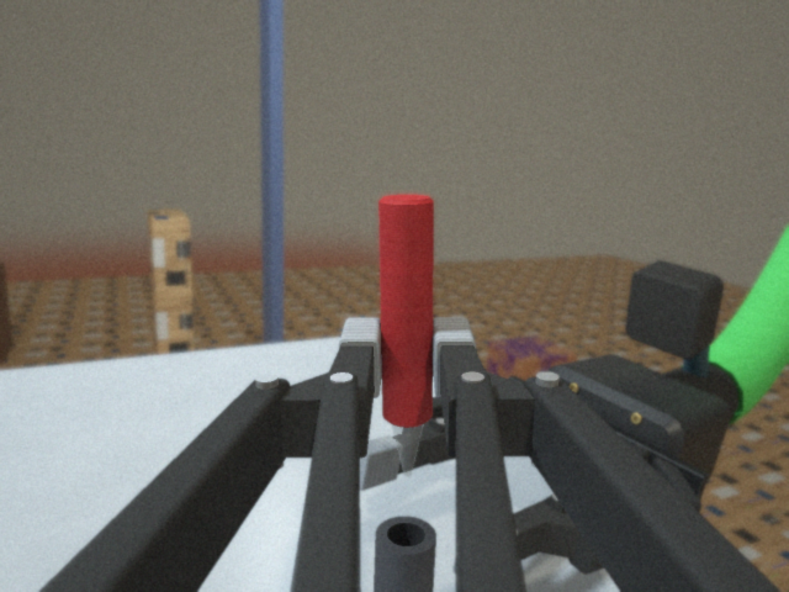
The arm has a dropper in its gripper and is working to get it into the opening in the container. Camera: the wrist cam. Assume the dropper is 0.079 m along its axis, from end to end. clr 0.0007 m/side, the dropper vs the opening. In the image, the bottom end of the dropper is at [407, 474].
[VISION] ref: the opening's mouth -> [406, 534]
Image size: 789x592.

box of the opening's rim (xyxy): [387, 522, 425, 546]
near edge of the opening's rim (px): [405, 546]
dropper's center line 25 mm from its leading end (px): [407, 394]
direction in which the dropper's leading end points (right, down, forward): [0.00, 0.96, 0.26]
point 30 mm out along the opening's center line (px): [410, 439]
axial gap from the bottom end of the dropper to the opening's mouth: 18.9 mm
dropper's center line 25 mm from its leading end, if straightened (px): [411, 392]
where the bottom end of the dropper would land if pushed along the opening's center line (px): [404, 533]

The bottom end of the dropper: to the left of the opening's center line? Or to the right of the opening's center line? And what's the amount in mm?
0.3 mm left

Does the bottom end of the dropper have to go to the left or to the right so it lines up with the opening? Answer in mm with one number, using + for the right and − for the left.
+0.3

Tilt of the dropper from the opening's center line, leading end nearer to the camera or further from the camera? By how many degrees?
3° further

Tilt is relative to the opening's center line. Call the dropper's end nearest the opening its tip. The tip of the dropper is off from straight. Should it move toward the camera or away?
toward

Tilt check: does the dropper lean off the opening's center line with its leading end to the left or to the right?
right

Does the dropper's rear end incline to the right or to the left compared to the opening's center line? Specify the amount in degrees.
3° left
